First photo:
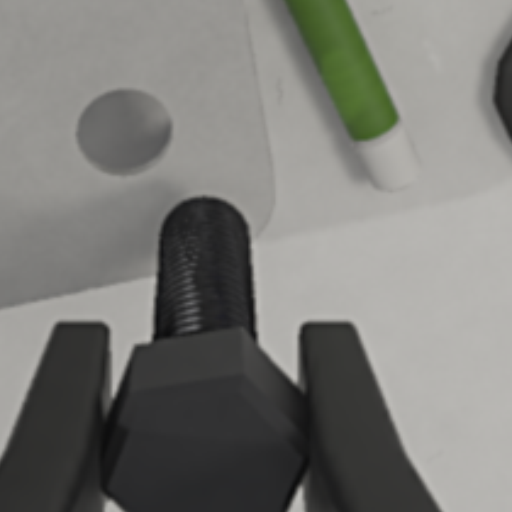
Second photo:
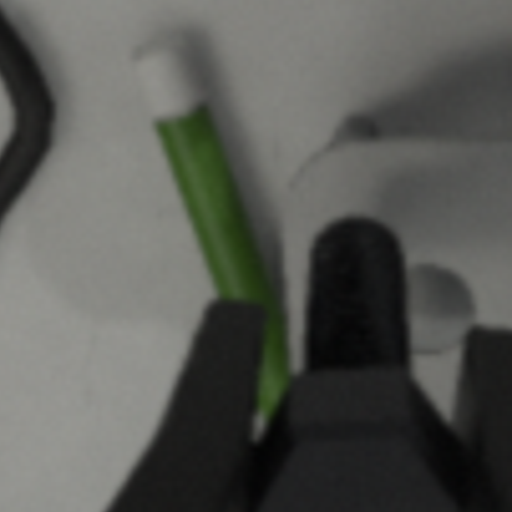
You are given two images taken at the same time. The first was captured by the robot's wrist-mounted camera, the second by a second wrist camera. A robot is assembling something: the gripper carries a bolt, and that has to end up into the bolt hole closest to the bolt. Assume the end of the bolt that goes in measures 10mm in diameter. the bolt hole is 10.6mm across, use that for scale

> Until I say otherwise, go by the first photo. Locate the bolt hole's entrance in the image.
[124, 133]

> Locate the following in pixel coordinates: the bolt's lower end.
[204, 236]

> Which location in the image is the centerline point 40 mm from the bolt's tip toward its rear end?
[204, 439]

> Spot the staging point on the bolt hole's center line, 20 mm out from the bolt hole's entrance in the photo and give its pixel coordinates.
[141, 224]

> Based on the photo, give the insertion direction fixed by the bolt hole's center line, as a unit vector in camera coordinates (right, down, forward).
[-0.13, -0.47, 0.87]

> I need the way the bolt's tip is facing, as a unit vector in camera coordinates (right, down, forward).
[0.00, -0.38, 0.92]

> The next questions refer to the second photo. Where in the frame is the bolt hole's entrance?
[426, 309]

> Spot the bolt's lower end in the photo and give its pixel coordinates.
[356, 257]

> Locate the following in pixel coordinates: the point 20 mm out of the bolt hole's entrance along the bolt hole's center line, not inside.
[411, 384]

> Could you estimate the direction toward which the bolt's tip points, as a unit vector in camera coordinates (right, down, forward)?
[0.00, -0.38, 0.92]

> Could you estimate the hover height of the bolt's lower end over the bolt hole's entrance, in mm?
9.3 mm

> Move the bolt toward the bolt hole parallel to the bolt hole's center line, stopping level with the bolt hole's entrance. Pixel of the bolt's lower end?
[366, 229]

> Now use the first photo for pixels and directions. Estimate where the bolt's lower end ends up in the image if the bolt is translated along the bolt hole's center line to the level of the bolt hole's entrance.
[194, 194]

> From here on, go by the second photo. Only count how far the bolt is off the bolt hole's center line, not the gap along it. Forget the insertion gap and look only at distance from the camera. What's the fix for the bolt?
Move it away from the camera.

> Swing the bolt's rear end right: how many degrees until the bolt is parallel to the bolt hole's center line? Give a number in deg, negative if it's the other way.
-8

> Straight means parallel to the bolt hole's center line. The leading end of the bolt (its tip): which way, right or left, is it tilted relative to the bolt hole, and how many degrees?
Left, 8°

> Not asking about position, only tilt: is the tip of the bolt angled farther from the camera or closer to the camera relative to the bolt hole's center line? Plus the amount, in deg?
Closer, 5°

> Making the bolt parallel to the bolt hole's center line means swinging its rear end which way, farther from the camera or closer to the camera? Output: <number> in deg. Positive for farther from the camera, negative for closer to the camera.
-5

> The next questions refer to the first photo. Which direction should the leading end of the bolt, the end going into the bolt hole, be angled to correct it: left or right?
left
